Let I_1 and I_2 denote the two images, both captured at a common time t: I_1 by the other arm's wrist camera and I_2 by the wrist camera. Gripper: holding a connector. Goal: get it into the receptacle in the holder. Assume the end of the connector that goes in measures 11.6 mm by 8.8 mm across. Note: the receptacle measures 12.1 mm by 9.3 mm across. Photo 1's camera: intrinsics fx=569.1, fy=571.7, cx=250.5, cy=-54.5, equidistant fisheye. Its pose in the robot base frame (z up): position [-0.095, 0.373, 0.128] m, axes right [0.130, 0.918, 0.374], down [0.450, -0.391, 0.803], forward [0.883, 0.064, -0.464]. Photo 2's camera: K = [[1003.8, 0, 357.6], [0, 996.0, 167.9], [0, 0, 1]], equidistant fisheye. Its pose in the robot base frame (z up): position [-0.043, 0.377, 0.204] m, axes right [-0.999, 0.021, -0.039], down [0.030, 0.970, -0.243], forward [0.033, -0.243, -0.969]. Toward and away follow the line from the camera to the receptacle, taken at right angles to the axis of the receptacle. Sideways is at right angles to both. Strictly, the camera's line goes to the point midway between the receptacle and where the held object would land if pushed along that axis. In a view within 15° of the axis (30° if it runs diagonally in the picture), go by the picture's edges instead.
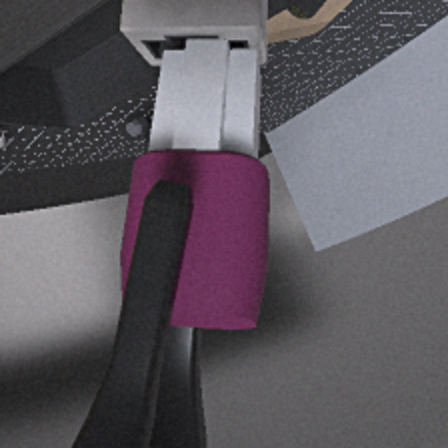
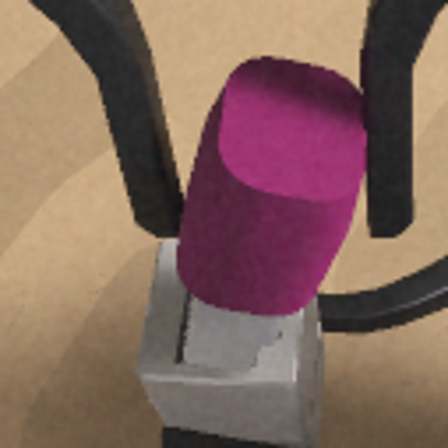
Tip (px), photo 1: x=213, y=63
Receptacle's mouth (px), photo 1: x=198, y=50
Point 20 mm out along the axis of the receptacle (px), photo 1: x=193, y=206
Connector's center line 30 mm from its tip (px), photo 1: x=192, y=300
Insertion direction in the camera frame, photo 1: [0.01, -0.89, 0.45]
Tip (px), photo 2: x=220, y=317
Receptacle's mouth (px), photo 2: x=223, y=307
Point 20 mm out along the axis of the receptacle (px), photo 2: x=187, y=197
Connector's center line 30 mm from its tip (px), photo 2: x=288, y=142
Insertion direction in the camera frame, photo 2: [0.04, 0.60, 0.80]
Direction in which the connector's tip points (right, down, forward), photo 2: [-0.28, 0.57, 0.77]
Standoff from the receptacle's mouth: 1.9 mm
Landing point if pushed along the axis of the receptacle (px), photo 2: x=223, y=325
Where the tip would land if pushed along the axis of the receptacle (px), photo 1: x=214, y=49

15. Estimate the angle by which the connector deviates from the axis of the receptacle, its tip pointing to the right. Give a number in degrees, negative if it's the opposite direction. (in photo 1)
3.5

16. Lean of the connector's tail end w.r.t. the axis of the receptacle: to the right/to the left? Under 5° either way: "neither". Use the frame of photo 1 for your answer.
neither

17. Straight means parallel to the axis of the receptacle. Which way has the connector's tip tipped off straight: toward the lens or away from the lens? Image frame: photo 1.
Away from the lens, by 18.6°.

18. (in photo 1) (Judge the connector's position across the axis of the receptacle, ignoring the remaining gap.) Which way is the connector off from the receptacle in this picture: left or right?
right

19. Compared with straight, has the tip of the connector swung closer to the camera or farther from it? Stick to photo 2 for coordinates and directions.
farther

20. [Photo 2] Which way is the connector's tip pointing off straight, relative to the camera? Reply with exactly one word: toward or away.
away
